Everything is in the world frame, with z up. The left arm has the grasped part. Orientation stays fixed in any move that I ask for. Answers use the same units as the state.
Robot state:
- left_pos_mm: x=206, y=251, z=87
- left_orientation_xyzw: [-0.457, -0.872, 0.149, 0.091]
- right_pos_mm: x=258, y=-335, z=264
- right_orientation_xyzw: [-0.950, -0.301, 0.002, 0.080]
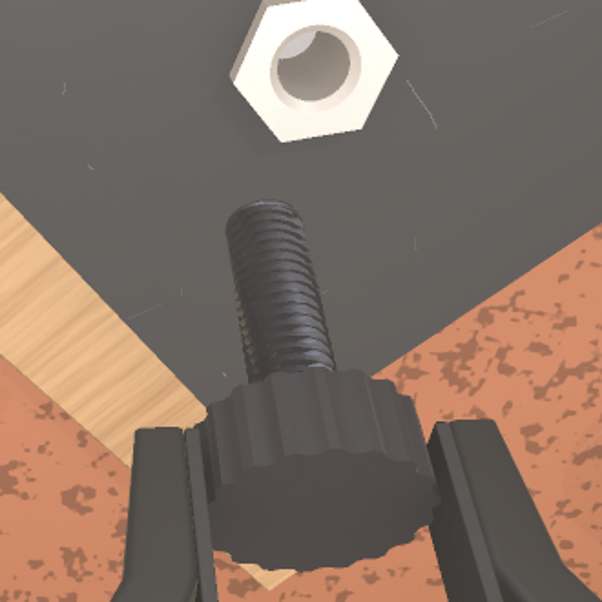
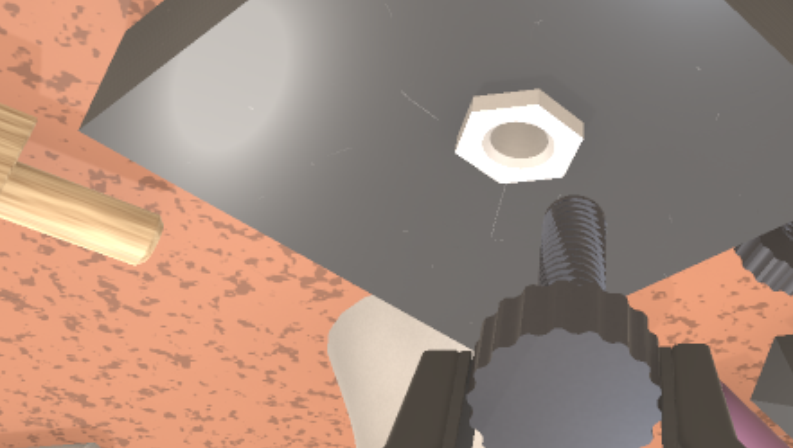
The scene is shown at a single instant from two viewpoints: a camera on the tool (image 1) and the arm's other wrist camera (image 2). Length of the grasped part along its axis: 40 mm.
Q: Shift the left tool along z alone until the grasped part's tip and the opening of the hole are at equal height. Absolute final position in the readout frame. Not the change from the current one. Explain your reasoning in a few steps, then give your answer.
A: Now at x=206, y=251, z=87
Move by x=0, y=0, z=-25
x: 206 + 0 = 206
y: 251 + 0 = 251
z: 87 - 25 = 62
So: x=206, y=251, z=62
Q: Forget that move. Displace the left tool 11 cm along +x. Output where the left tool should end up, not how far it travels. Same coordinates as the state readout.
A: x=316, y=251, z=87
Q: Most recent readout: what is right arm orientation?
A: [-0.950, -0.301, 0.002, 0.080]
